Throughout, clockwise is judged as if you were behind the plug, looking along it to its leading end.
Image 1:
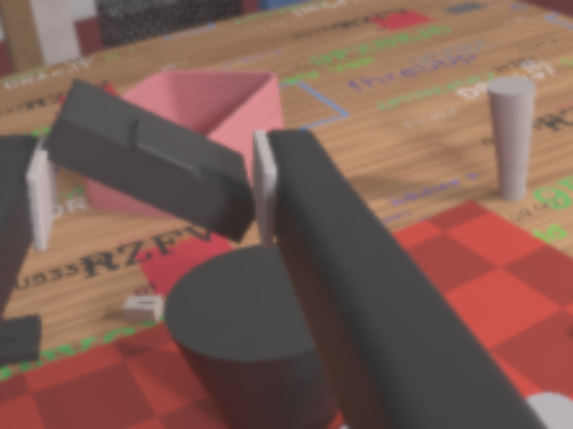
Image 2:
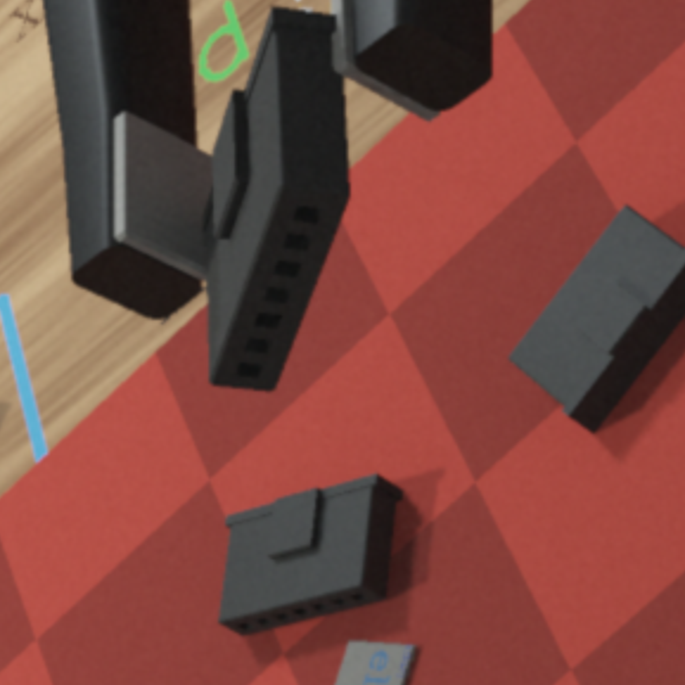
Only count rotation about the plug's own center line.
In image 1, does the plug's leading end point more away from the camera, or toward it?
Away

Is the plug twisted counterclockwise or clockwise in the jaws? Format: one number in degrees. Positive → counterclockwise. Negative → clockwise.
-28

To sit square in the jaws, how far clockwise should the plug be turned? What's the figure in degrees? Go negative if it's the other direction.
-28
